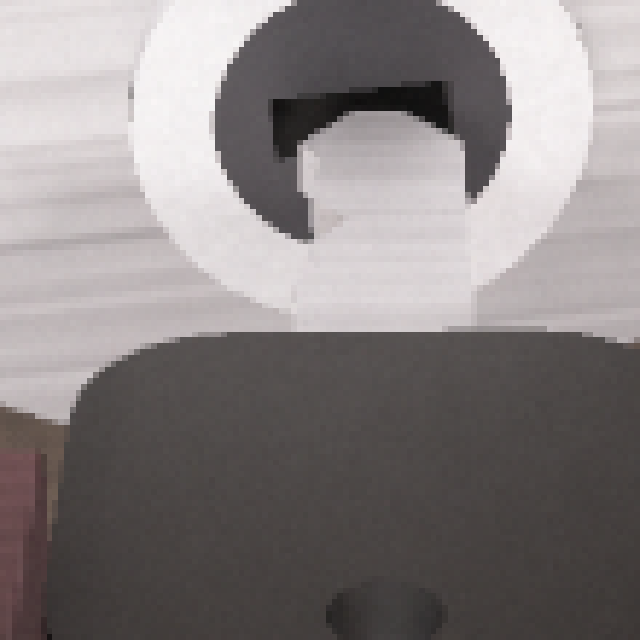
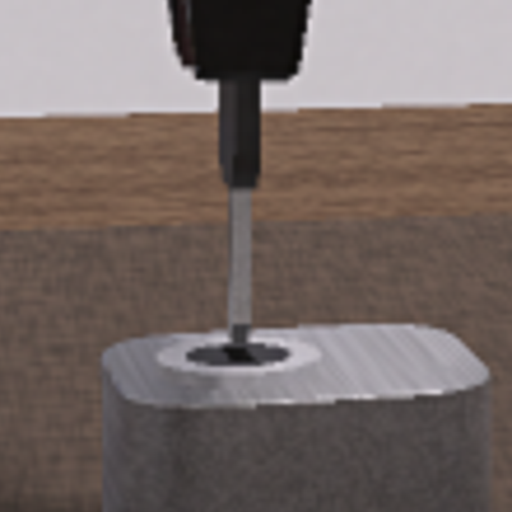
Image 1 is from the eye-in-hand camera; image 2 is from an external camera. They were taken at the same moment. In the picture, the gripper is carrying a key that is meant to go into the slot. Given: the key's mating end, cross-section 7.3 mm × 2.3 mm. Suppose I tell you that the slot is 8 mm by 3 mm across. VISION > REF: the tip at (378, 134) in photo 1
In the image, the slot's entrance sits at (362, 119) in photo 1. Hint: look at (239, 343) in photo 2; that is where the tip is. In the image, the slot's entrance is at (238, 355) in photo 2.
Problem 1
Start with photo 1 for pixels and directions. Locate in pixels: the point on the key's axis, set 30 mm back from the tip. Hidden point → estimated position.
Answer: (384, 517)

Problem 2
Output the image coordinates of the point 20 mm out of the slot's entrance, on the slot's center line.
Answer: (404, 357)

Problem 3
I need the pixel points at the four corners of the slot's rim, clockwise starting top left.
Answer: (269, 99), (449, 79), (454, 139), (276, 159)

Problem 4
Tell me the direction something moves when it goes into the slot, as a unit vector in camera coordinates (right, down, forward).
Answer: [-0.06, -0.38, 0.92]

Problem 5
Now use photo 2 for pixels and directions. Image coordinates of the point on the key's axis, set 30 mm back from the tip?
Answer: (239, 103)

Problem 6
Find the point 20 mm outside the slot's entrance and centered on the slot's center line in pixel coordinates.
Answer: (237, 196)

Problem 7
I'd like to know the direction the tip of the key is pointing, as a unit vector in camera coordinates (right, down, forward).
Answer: [0.00, 1.00, -0.02]

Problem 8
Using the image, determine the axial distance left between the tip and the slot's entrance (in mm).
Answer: 1.5 mm

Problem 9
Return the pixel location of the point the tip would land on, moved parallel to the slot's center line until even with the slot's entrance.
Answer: (239, 356)

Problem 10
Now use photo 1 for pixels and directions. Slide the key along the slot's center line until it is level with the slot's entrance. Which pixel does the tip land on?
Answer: (375, 117)

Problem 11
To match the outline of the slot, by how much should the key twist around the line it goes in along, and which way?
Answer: Anticlockwise, 4°.

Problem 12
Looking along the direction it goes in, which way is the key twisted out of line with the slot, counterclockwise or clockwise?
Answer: It's twisted 4° clockwise out of line.

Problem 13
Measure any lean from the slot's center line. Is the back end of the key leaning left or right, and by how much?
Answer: Left, 4°
